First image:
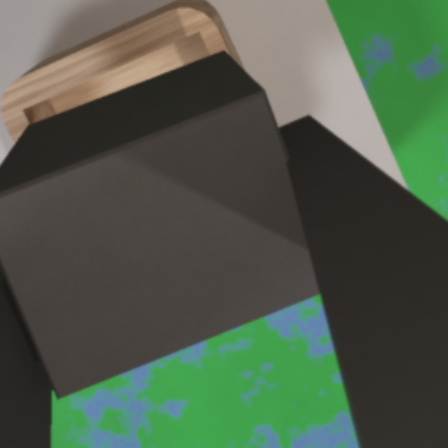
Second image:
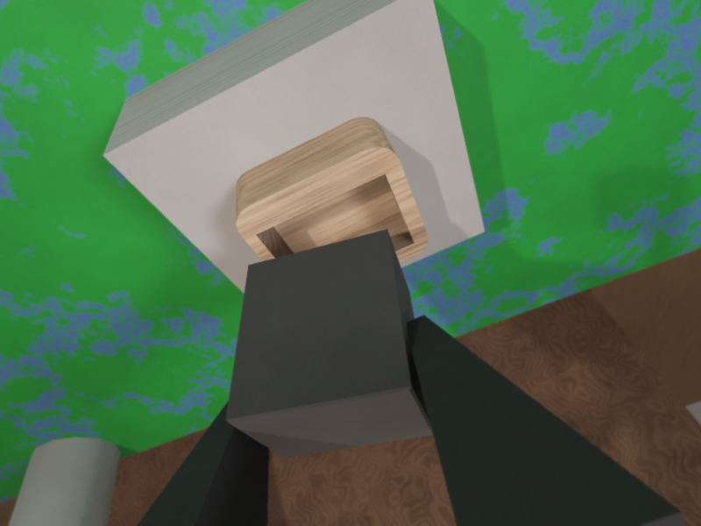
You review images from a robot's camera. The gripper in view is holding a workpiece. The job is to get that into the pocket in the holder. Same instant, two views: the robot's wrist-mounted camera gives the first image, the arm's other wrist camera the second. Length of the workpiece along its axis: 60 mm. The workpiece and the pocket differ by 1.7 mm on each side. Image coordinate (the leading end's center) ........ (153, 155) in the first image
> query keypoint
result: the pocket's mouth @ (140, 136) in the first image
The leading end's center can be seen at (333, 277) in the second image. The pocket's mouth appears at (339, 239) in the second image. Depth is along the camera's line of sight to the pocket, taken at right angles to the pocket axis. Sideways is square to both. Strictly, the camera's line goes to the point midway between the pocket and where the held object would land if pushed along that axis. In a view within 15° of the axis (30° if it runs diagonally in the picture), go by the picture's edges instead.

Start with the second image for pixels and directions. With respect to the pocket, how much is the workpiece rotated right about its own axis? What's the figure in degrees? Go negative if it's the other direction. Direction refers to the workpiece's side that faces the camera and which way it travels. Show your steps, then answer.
Across its leading end, its midline runs from (273, 292) to (397, 261)
Matched to the pocket, that would run from (275, 294) to (396, 258)
So it's rolled about 4° right
So: 4

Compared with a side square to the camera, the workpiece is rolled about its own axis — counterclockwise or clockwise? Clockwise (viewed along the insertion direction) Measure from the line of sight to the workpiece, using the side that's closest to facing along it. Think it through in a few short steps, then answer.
Across its leading end, its midline runs from (273, 292) to (397, 261)
Square to the camera, that would run from (266, 279) to (398, 275)
So it's rolled about 18° counterclockwise
So: counterclockwise

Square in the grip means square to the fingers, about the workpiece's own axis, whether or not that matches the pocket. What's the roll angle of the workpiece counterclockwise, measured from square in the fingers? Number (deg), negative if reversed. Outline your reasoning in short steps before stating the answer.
Across its leading end, its midline runs from (273, 292) to (397, 261)
Square in the fingers, that would run from (275, 294) to (396, 258)
So it's rolled about 4° clockwise
So: -4

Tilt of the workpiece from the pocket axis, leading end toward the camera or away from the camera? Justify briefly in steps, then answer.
If it were straight, the workpiece would be seen about 48° from end-on
It's seen about 51° from end-on
Its rear end leans 51 - 48 = 3° away from the camera, so its leading end points toward the camera
So: toward

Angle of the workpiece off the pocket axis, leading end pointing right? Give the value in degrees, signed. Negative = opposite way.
9

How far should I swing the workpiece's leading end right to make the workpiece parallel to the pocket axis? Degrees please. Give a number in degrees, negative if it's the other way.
-9

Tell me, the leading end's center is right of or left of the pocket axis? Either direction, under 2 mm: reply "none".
left

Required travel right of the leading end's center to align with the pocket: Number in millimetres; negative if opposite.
6.7

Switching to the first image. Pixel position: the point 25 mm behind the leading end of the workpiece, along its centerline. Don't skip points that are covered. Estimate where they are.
(155, 185)

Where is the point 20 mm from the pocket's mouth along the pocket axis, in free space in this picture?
(129, 160)

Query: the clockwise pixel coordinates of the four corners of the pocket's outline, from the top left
(22, 109), (199, 31), (259, 162), (85, 234)

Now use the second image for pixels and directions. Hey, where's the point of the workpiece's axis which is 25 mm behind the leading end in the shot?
(334, 330)

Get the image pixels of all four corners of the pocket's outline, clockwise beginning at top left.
(255, 234), (385, 173), (414, 243), (303, 292)

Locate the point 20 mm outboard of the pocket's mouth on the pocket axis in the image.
(349, 271)

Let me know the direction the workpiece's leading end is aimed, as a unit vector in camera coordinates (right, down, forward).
[-0.06, -0.75, 0.65]

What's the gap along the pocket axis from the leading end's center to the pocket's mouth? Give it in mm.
20.6 mm

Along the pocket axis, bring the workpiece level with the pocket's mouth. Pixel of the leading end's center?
(325, 243)

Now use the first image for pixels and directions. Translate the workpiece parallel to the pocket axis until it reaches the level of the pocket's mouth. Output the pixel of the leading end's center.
(162, 130)
